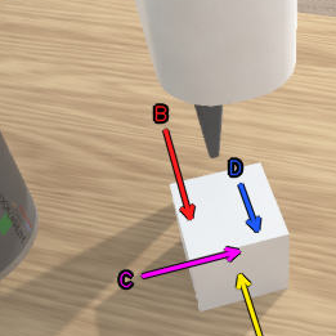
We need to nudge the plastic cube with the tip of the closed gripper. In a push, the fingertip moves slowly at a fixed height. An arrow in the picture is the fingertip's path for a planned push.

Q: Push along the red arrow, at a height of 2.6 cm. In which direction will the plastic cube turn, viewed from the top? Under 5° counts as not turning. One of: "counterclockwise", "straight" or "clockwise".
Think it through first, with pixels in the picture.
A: The push goes from [165, 130] to [190, 217].
In the picture, it goes mostly down.
The center of mass is at [230, 237]. Projected to the push's height, it's at [229, 229].
The push's line passes left of the center of mass.
Pushing down, left of the center of mass, turns it counterclockwise.
Answer: counterclockwise
